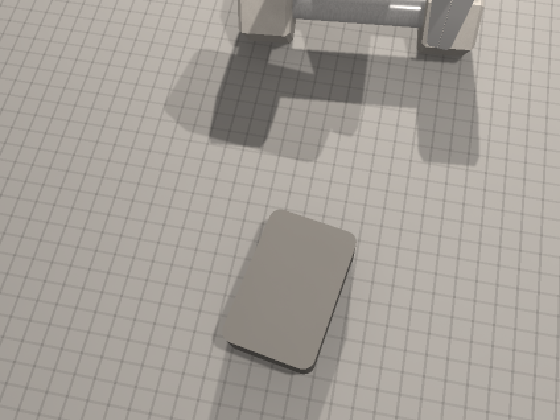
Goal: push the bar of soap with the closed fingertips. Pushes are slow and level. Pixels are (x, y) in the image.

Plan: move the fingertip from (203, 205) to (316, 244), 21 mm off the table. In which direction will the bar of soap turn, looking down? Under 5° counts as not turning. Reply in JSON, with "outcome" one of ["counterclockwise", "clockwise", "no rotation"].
{"outcome": "clockwise"}
